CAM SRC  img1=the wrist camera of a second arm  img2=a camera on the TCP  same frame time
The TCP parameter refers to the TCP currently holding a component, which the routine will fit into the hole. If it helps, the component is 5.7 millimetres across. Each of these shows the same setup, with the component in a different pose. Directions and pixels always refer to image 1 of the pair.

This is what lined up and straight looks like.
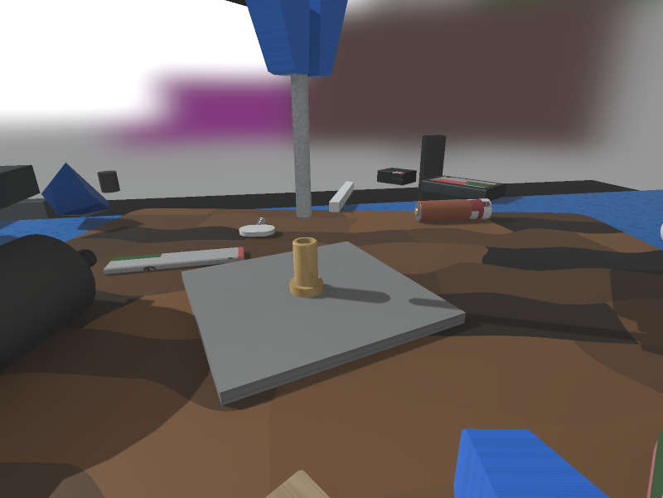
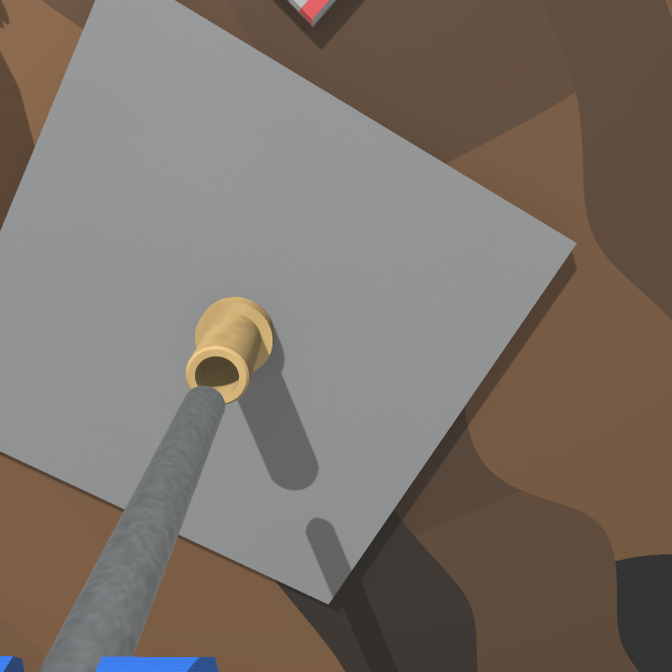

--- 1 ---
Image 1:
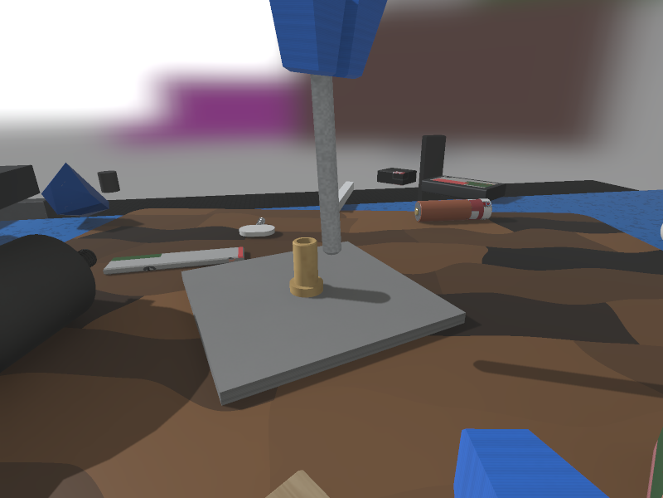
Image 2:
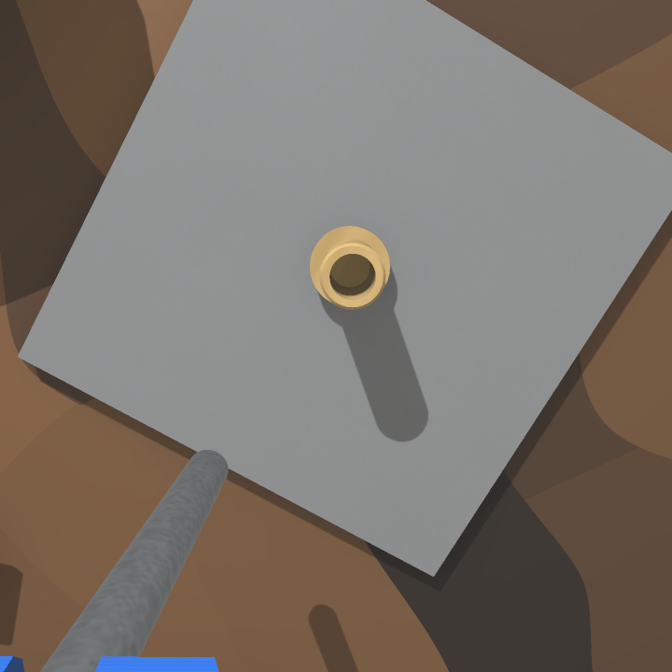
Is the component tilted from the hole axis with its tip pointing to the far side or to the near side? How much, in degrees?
Near side, 2°
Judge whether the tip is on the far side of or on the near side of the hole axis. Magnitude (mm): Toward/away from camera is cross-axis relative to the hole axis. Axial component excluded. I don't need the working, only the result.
Near side, 31.8 mm
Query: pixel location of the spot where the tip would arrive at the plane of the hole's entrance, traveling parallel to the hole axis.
[332, 274]

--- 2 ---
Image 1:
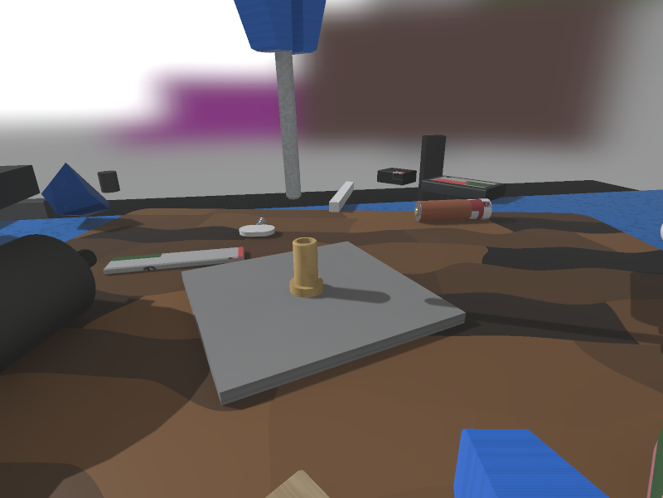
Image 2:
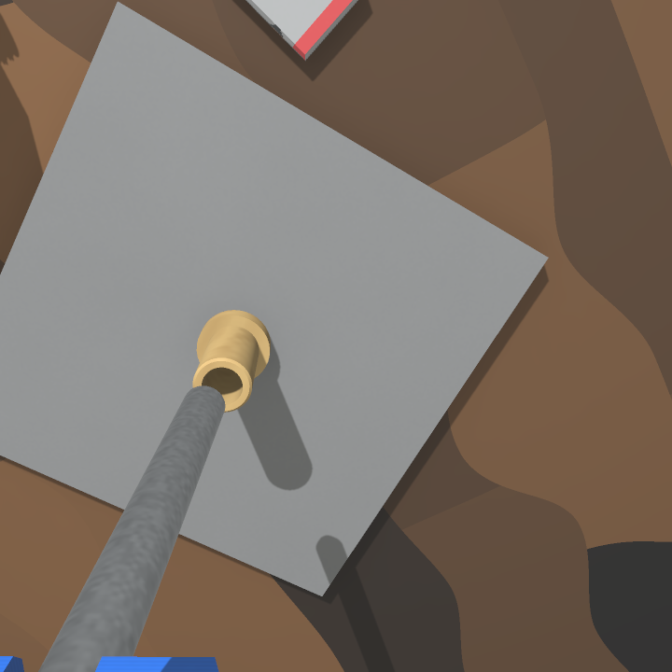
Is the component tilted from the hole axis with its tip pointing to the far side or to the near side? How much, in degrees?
Far side, 2°
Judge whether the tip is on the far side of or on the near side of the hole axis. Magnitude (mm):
Far side, 2.8 mm
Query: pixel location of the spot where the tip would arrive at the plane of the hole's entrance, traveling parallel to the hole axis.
[295, 238]

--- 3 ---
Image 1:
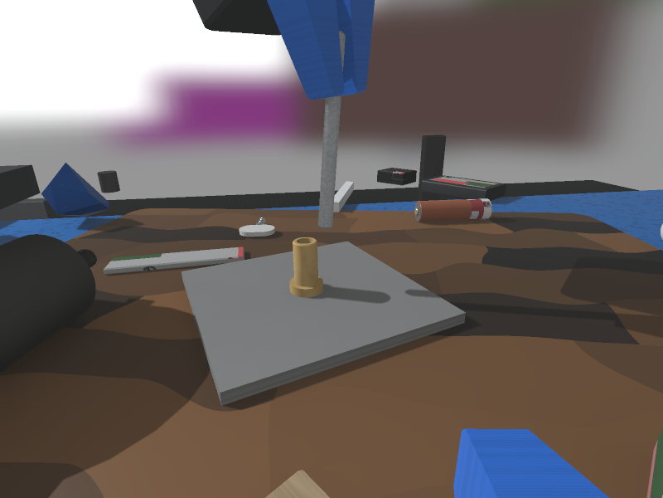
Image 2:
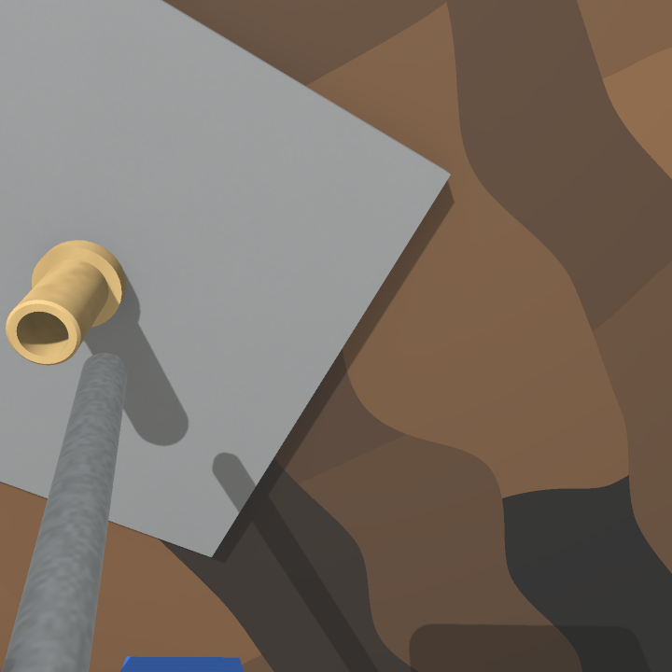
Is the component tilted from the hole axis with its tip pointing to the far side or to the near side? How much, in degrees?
Near side, 6°
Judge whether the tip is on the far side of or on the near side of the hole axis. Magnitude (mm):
Far side, 4.6 mm
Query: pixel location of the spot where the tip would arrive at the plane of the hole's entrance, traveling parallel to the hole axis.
[325, 236]

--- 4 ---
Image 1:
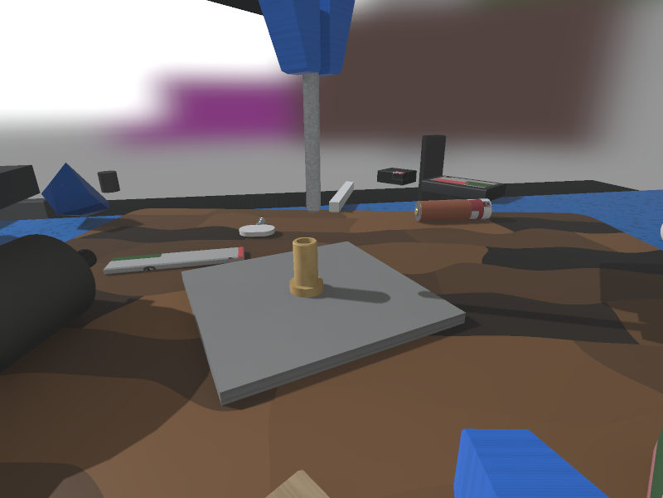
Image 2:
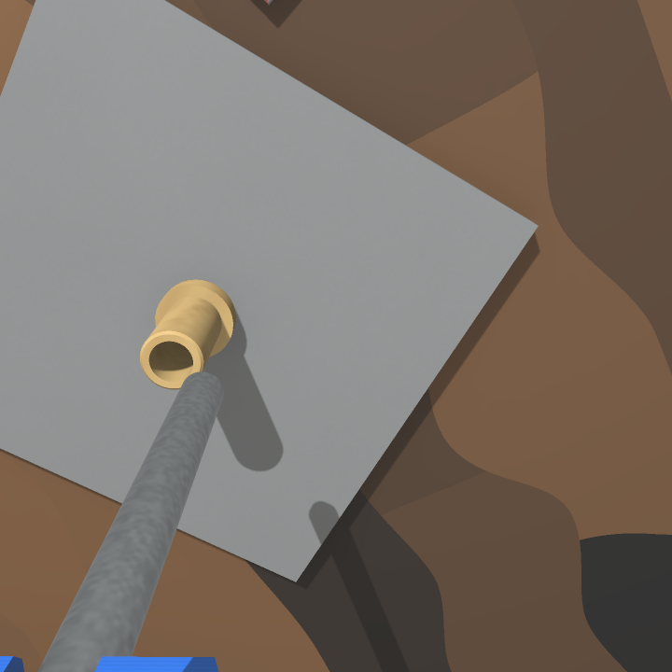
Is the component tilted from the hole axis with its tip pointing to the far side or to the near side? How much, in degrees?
0°
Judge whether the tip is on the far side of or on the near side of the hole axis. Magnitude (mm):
Far side, 5.7 mm
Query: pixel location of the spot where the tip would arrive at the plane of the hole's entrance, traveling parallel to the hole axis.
[314, 235]
